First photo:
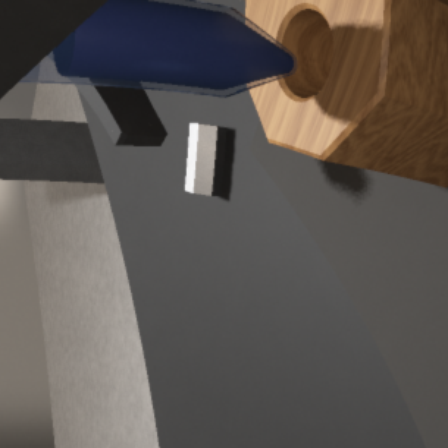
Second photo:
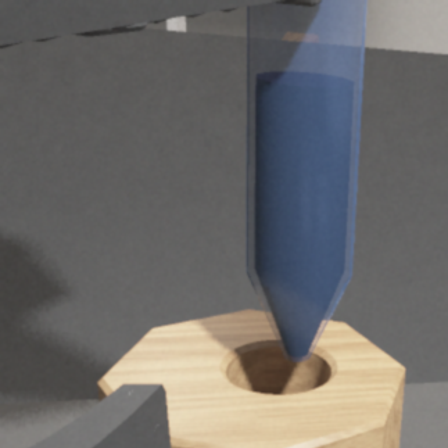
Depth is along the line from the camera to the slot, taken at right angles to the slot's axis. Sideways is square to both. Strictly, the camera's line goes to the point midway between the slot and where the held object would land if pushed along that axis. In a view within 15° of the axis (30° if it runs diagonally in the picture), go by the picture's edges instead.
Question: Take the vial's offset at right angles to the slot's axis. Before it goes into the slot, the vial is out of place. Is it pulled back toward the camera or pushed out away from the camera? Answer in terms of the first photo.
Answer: Pushed out
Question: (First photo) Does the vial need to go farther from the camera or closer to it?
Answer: Closer to the camera, by 0.9 mm.
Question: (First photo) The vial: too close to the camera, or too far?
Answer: Too far
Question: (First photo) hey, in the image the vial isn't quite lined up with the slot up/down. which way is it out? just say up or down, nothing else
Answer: down
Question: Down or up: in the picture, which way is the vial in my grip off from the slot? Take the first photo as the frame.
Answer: down
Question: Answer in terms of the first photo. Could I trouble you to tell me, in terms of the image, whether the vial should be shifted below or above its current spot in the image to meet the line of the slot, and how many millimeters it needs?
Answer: Above, 3.1 mm
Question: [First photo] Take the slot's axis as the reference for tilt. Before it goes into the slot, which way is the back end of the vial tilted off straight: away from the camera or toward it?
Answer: The back end is tilted 2.0° toward the camera.
